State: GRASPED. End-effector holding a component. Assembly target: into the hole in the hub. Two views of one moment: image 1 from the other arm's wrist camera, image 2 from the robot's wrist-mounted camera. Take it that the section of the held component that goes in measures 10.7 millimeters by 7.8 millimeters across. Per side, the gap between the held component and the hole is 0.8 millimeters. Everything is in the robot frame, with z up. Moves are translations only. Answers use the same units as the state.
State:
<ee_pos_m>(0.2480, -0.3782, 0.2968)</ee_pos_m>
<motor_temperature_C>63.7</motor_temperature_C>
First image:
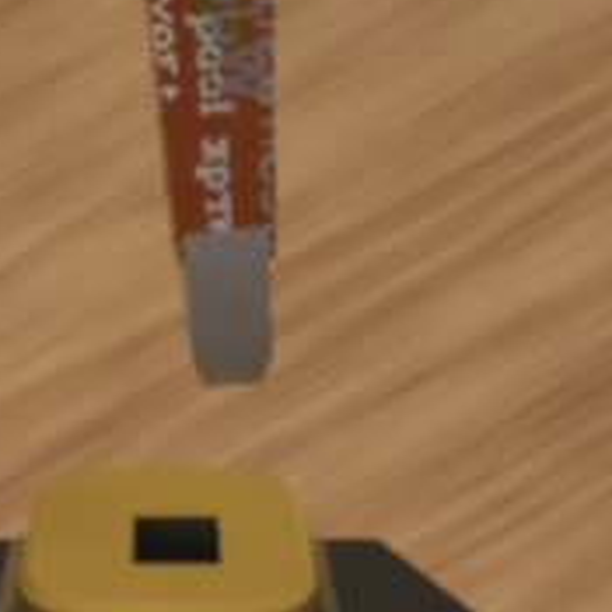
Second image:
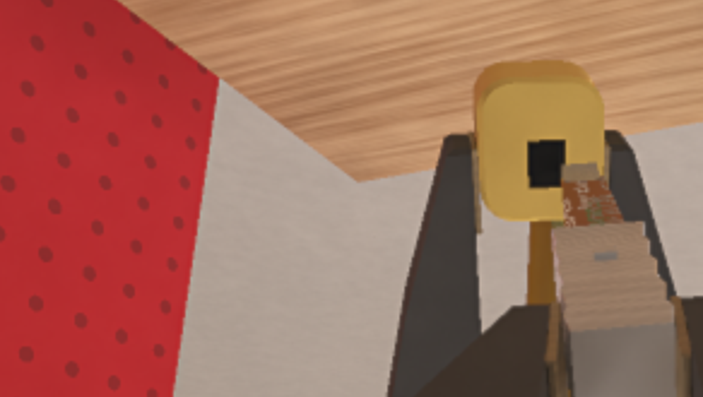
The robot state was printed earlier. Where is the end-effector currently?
(0.2480, -0.3782, 0.2968)
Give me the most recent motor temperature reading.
63.7 C
